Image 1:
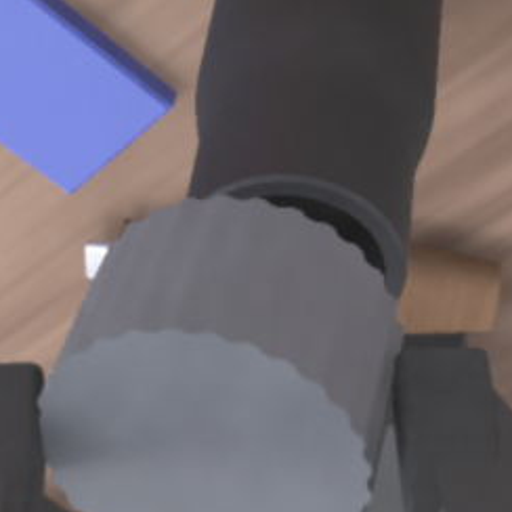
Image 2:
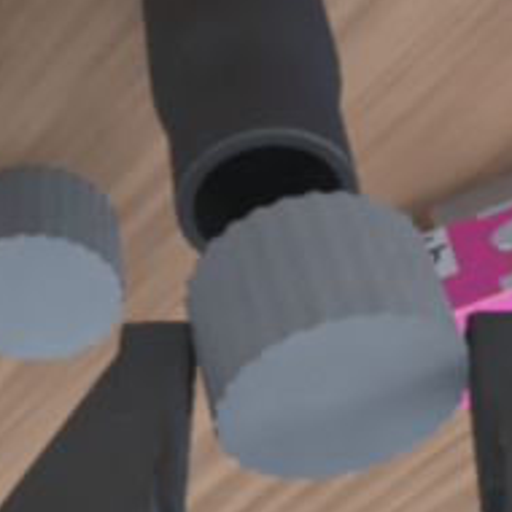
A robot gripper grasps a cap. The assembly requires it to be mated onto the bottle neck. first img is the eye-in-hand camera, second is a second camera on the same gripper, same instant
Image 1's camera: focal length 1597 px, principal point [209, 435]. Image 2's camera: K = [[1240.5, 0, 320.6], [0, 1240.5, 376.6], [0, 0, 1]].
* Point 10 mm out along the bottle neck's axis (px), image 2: [278, 260]
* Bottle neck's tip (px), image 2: [269, 206]
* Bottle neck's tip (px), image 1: [290, 268]
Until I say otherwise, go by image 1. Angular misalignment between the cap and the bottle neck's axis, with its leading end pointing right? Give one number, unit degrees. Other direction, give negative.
6
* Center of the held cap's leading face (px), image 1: [246, 326]
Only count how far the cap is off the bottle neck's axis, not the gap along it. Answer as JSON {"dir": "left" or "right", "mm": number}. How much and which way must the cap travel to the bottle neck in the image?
{"dir": "right", "mm": 3.4}
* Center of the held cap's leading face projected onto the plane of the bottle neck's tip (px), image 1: [259, 244]
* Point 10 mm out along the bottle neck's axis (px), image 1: [279, 338]
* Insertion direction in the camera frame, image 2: [-0.15, -0.74, 0.66]
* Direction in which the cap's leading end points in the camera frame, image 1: [0.23, -0.69, 0.69]
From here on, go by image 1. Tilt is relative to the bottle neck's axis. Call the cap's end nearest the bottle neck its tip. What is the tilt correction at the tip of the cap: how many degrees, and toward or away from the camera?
4° toward the camera
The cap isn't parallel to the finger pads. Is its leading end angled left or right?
Right
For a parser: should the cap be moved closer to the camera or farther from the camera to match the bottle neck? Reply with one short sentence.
It should be moved farther from the camera.
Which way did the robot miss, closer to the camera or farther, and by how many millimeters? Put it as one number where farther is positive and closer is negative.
-2.6 mm
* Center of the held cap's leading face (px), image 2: [306, 283]
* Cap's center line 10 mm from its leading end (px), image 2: [326, 345]
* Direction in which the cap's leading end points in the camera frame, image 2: [-0.24, -0.77, 0.59]
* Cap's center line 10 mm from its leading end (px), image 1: [222, 395]
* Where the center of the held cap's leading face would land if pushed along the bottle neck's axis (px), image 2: [294, 221]
